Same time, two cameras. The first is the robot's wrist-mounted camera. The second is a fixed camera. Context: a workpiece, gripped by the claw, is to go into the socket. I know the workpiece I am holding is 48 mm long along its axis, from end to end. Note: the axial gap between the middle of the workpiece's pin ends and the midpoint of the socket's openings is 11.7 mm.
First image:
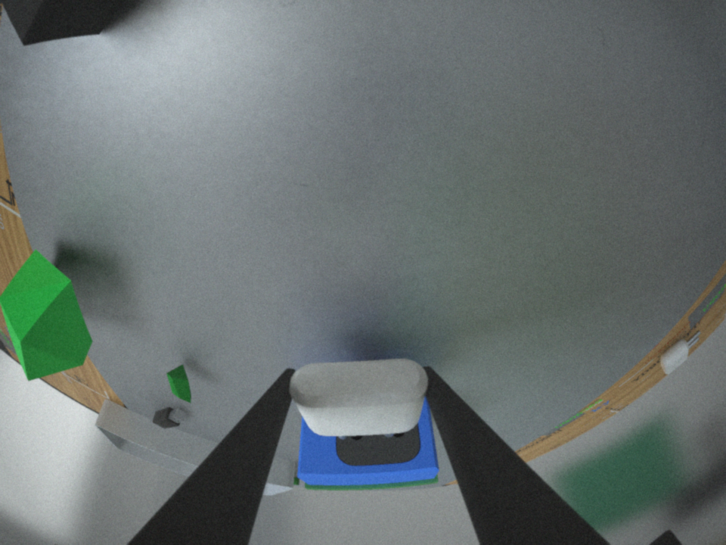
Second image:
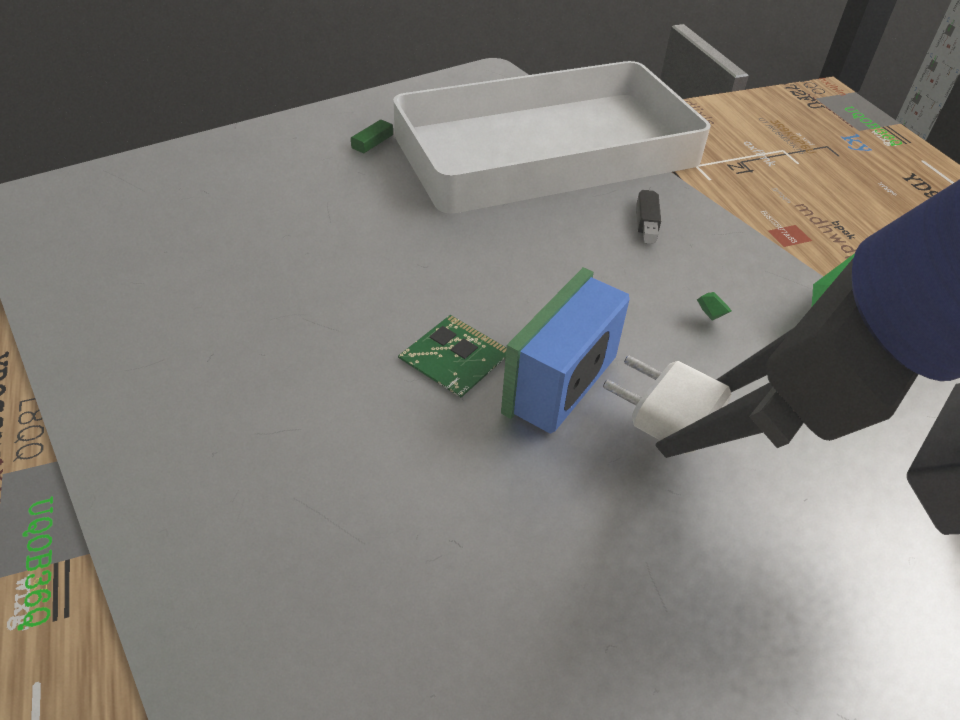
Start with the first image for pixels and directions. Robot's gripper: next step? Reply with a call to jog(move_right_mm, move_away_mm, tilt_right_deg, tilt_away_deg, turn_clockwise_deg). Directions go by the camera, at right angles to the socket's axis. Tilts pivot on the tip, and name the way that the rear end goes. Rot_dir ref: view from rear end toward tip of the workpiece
jog(4.9, 3.3, -2, 0, 0)

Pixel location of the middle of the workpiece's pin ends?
[366, 434]

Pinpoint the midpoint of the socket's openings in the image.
[377, 433]

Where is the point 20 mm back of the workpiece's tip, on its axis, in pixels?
[363, 416]

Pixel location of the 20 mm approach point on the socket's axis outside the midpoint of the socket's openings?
[374, 417]

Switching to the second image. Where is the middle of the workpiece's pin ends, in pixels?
[615, 371]

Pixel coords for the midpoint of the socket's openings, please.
[587, 371]

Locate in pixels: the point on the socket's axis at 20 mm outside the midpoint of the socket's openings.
[626, 390]

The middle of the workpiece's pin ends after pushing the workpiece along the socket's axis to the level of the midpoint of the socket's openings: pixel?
[593, 359]

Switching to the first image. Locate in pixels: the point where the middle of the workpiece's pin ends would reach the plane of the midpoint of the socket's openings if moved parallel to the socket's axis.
[368, 442]
